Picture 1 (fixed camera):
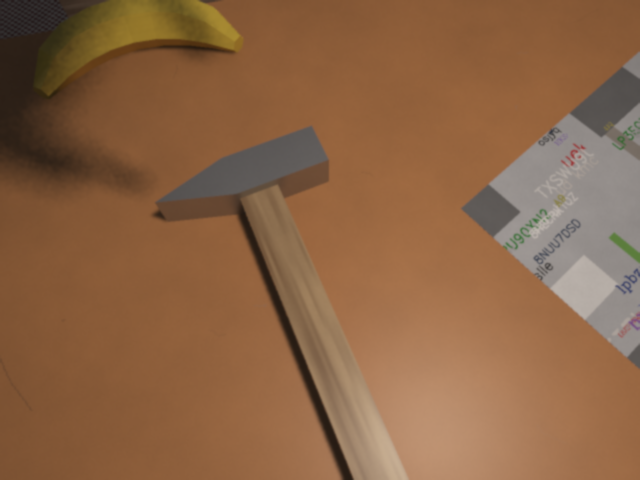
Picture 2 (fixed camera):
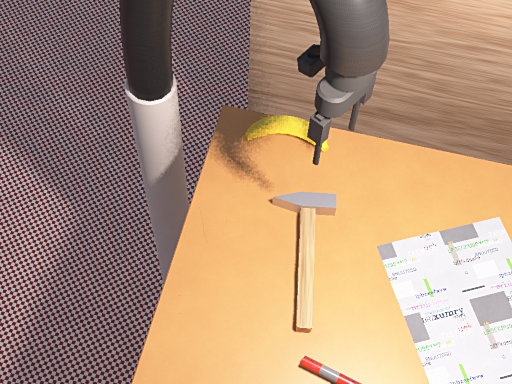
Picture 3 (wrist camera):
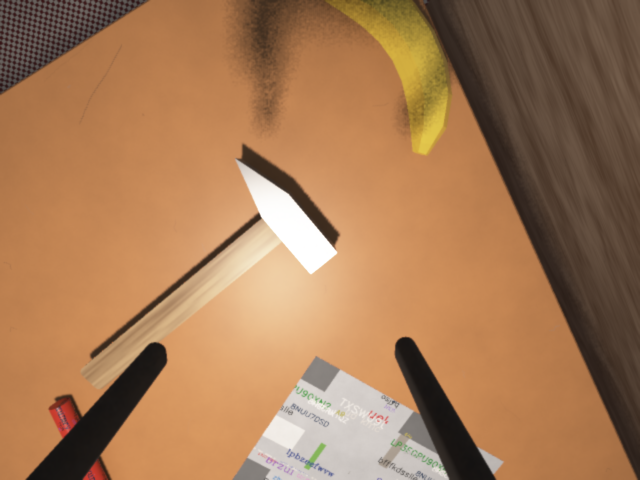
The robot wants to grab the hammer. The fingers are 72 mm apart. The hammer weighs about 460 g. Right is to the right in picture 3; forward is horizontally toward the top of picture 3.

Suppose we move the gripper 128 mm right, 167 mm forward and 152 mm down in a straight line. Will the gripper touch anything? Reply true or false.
false
